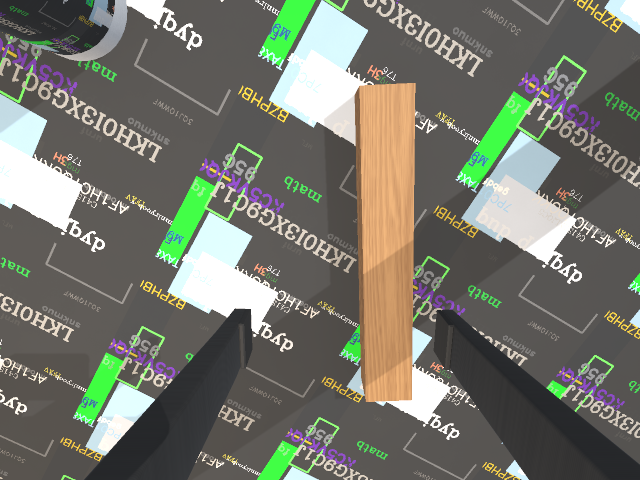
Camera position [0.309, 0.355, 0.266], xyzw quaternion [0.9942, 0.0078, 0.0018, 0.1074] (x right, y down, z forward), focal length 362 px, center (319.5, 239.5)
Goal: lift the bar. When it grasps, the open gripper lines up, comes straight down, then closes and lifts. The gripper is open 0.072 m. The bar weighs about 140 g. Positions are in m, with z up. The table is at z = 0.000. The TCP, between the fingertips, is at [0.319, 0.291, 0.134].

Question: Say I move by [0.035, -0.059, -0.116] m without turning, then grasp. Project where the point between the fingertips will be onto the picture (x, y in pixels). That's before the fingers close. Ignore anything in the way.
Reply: [378, 332]

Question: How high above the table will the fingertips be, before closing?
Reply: 0.018 m

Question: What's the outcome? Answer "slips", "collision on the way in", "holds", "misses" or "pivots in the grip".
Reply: holds
